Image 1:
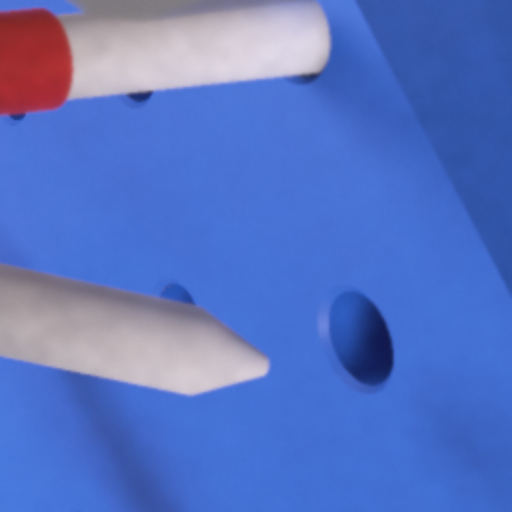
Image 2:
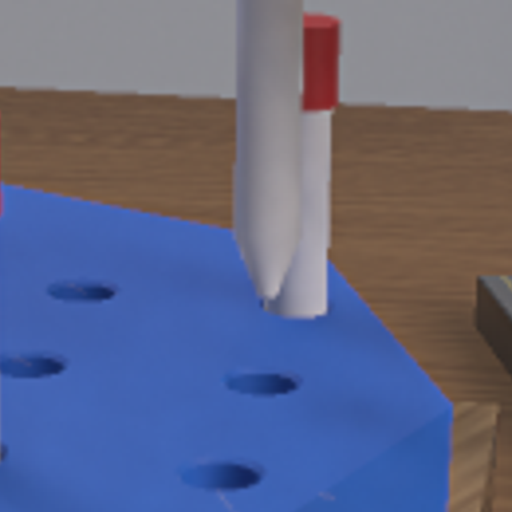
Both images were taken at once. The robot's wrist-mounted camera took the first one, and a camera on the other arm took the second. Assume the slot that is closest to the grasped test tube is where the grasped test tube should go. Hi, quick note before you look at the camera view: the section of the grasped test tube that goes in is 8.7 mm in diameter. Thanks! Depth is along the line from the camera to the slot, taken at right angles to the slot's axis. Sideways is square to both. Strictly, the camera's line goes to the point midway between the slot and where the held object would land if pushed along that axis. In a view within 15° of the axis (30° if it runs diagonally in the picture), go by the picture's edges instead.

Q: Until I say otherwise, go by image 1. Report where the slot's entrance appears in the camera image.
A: [354, 339]

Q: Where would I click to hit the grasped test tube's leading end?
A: [262, 364]

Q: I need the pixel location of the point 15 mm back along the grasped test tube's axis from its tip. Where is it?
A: [126, 336]

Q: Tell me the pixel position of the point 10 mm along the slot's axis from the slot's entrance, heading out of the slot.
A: [273, 352]

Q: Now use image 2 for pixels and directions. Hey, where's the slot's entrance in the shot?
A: [262, 380]

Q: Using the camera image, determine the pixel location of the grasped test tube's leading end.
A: [267, 298]

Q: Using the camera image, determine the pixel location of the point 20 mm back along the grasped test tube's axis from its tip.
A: [268, 145]

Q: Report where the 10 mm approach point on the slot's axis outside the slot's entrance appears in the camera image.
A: [263, 309]

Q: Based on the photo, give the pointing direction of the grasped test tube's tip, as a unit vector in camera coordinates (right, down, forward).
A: [-0.01, 1.00, 0.01]

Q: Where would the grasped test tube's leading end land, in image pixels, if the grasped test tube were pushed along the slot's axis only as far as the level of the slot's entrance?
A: [265, 383]

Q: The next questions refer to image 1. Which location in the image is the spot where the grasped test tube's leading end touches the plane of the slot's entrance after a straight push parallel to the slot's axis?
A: [360, 348]

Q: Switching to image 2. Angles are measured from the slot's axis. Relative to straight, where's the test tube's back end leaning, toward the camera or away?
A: It's leaning away from the camera.

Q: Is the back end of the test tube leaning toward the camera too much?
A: No

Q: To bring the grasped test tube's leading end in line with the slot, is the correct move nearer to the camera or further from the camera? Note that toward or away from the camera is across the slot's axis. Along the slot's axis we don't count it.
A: Further

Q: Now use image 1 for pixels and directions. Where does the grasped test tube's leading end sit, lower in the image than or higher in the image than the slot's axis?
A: Lower
